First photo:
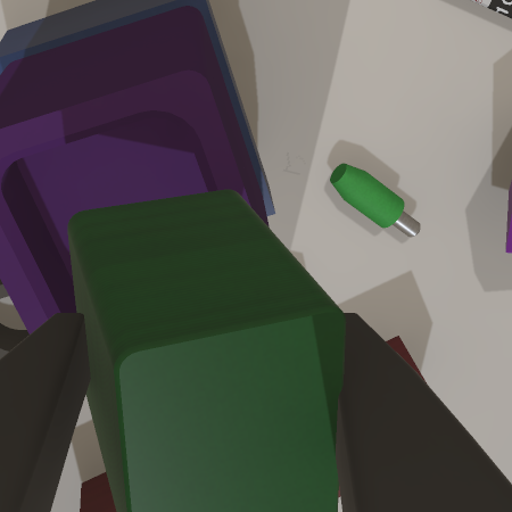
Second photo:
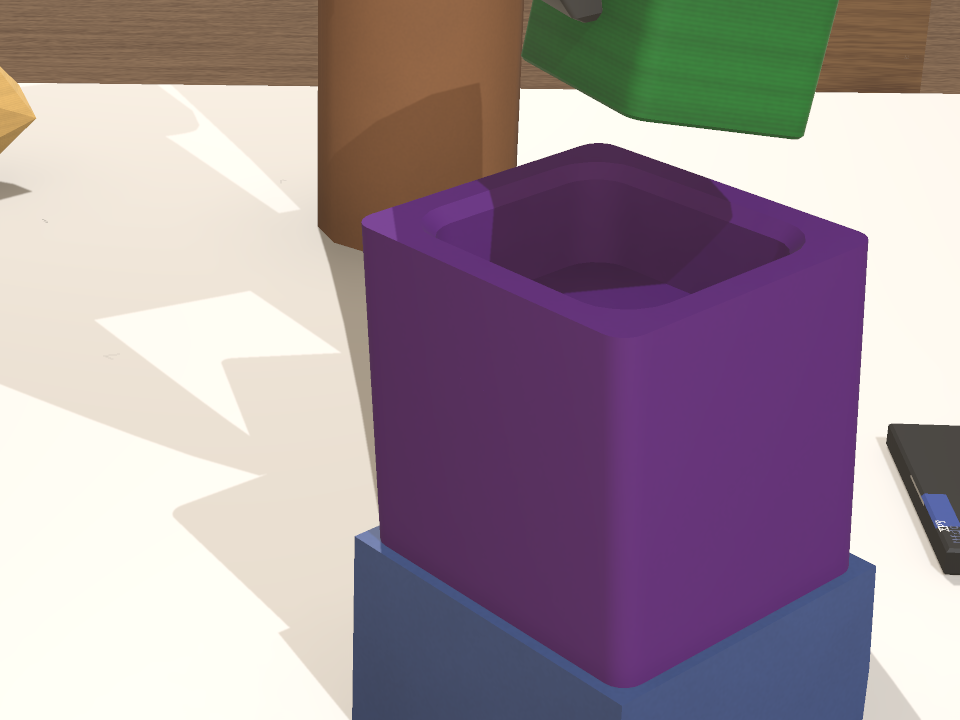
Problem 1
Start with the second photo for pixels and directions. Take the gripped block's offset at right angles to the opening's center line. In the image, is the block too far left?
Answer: No
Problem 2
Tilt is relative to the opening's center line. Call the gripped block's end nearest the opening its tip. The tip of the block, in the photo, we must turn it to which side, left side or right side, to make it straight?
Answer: right
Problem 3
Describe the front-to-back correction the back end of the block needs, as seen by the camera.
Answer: Leaning toward the camera
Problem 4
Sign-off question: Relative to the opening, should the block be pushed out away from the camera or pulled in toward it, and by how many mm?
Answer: In toward the camera, 3.2 mm
